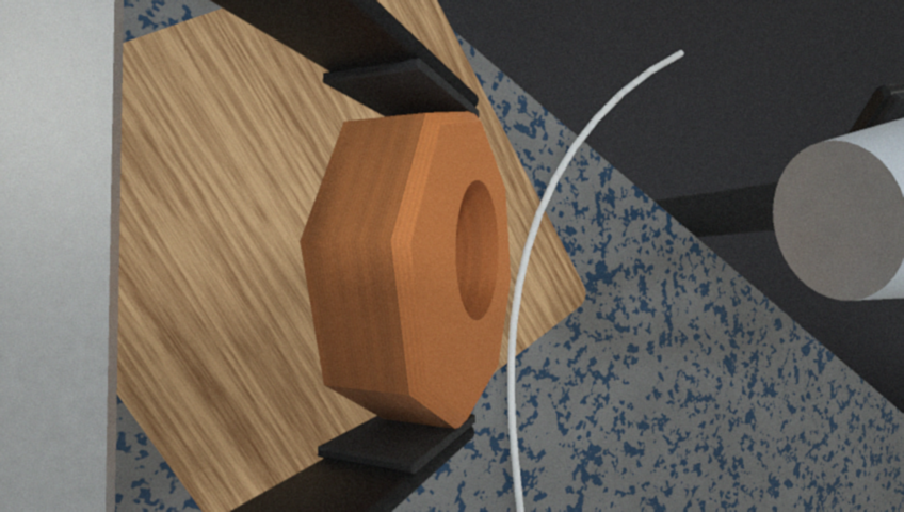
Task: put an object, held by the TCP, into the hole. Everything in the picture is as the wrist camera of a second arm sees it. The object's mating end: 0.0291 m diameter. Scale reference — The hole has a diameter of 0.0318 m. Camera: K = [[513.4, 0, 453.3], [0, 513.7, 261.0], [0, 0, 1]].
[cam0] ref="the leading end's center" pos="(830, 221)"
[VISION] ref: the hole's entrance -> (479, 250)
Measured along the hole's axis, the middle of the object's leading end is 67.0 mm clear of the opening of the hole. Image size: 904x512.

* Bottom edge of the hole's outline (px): (479, 319)
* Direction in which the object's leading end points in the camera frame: [-0.98, 0.16, -0.09]
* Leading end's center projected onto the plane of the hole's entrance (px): (479, 226)
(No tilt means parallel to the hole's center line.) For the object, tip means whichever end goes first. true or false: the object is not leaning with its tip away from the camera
true
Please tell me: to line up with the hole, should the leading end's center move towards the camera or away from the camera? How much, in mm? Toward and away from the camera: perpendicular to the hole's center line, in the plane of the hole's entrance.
0.3 mm towards
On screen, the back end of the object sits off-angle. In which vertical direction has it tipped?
Up
